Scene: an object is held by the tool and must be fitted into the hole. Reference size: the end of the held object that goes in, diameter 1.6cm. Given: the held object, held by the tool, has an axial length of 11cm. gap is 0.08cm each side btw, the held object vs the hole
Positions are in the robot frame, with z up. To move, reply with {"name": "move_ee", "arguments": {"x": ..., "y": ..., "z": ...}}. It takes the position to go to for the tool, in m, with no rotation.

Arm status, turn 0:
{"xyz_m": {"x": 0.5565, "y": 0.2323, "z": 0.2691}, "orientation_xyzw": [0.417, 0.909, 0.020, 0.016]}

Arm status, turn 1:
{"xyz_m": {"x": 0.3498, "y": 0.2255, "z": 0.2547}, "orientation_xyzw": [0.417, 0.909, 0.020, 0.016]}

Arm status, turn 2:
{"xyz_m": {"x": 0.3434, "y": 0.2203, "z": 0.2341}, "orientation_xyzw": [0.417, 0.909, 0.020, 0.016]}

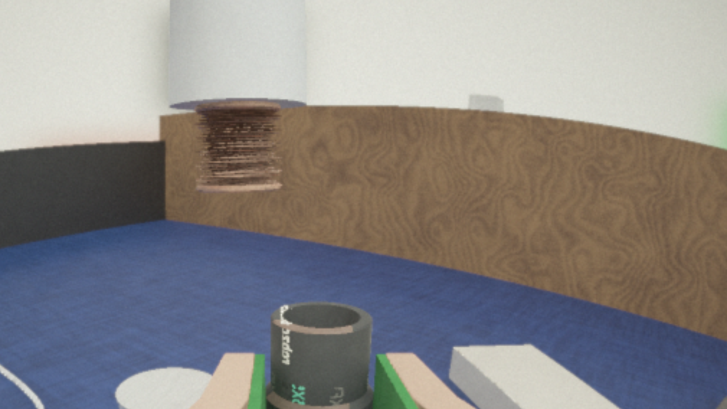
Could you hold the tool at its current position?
{"name": "move_ee", "arguments": {"x": 0.3434, "y": 0.2203, "z": 0.2341}}
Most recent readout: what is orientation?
[0.417, 0.909, 0.020, 0.016]
